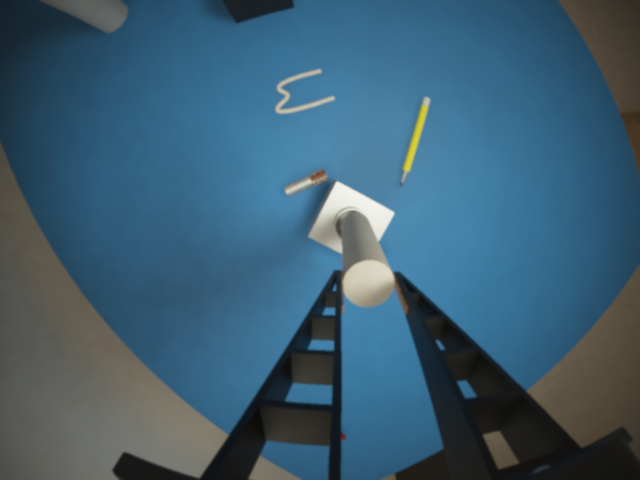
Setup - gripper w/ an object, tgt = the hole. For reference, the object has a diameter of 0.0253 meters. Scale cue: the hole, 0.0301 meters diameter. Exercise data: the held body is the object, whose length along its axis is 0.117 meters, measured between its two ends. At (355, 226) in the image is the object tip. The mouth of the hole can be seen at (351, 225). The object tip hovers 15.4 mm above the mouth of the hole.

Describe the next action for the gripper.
Tilt the object's tail end 3 deg right and 3 deg up in the image, pivoting on its leading end. Shift the object 2.8 mm down in the image. Then guide it straight in.
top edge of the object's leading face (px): (356, 211)
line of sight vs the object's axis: 14 deg
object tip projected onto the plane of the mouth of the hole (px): (353, 222)
